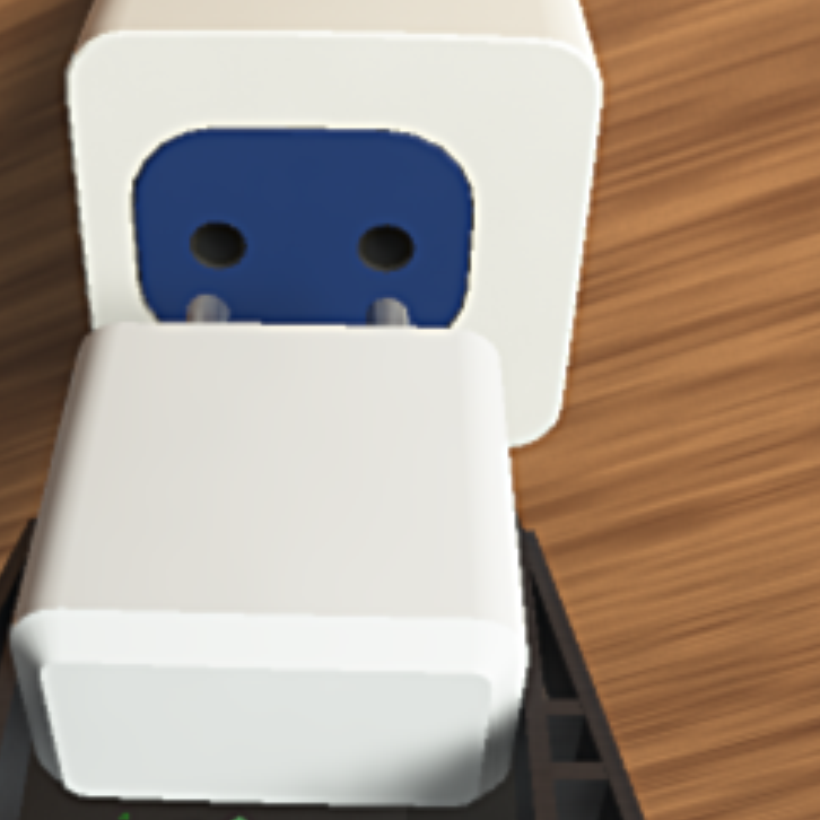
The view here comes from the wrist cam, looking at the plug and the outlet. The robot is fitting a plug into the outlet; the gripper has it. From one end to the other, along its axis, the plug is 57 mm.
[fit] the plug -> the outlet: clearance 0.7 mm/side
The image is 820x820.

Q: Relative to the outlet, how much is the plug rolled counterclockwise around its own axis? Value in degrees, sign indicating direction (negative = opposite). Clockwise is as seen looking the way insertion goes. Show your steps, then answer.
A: Across its leading end, its midline runs from (189, 308) to (406, 312)
Matched to the outlet, that would run from (189, 308) to (406, 312)
So it's rolled about 0°
Answer: 0
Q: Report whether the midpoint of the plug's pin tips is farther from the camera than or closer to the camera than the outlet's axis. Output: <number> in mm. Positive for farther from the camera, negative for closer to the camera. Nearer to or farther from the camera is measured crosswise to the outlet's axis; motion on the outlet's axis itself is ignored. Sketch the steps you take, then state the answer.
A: Leading end at (297, 310), outlet at (301, 246)
Gap along the axis ≈ 12.3 mm
Pushed straight in, it lands at (302, 246)
Its miss has a component of 0.1 px closer to the camera
Scale that way ≈ 7.34 px/mm
Offset = 0.1 / 7.34 = 0.0 mm
Answer: 0.0
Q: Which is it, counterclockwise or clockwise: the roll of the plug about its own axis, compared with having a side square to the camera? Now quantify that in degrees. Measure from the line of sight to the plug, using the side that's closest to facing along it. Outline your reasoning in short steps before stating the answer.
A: Across its leading end, its midline runs from (189, 308) to (406, 312)
Square to the camera, that would run from (189, 302) to (405, 318)
So it's rolled about 4° counterclockwise
Answer: 4 deg counterclockwise
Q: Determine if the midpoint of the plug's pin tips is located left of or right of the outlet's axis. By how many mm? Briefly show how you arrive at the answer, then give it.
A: Leading end at (297, 310), outlet at (301, 246)
Gap along the axis ≈ 12.3 mm
Pushed straight in, it lands at (302, 246)
Its miss has a component of 0.3 px right
Scale that way ≈ 8.85 px/mm
Offset = 0.3 / 8.85 = 0.0 mm
Answer: 0.0 mm
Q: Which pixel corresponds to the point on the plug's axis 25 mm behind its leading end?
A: (285, 468)
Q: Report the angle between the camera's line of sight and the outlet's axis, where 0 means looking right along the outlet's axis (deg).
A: 34
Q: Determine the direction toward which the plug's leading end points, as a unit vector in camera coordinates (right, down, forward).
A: [0.01, -0.69, 0.72]
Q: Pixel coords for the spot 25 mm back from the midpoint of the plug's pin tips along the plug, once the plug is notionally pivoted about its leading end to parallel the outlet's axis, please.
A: (286, 467)
